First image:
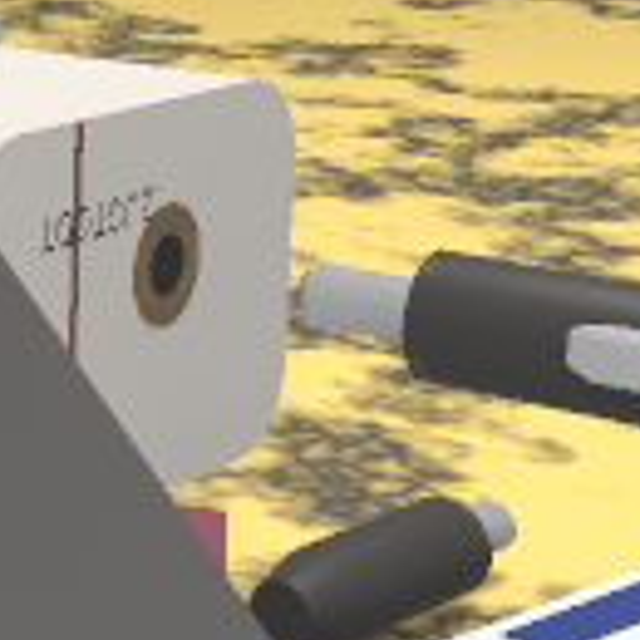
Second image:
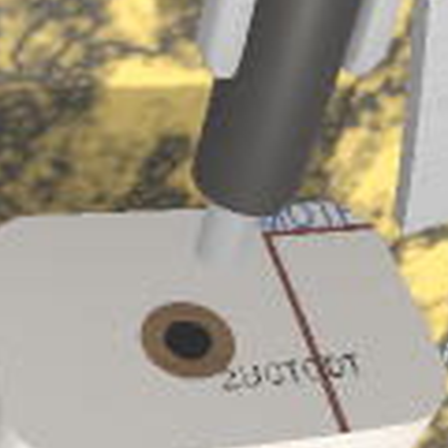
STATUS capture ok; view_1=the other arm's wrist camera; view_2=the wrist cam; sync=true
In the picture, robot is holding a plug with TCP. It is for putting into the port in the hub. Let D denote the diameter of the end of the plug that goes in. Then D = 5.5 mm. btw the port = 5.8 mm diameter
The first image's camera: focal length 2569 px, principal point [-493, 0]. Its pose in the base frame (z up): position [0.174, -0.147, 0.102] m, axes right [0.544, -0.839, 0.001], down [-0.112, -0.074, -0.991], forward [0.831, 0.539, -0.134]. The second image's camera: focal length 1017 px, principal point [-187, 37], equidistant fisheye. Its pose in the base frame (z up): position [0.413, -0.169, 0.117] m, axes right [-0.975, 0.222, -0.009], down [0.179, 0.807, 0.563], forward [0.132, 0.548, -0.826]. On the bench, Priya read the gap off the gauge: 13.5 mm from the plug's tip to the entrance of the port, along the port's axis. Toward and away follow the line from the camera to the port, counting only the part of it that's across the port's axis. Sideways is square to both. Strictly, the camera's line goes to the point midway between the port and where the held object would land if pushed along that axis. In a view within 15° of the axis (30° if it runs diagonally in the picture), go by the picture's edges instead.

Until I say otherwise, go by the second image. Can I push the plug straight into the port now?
Yes. It's lined up and straight, so slide it straight in.
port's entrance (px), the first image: [167, 265]
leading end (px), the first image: [308, 292]
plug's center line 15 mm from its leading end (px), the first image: [481, 324]
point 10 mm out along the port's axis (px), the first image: [270, 284]
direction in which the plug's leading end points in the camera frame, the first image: [-0.71, -0.10, 0.70]
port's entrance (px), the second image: [188, 339]
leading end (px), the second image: [218, 257]
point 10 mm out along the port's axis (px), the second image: [210, 279]
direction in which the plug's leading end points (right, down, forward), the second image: [0.02, 0.83, 0.56]
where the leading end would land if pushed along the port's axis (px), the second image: [188, 339]
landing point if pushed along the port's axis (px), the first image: [167, 265]
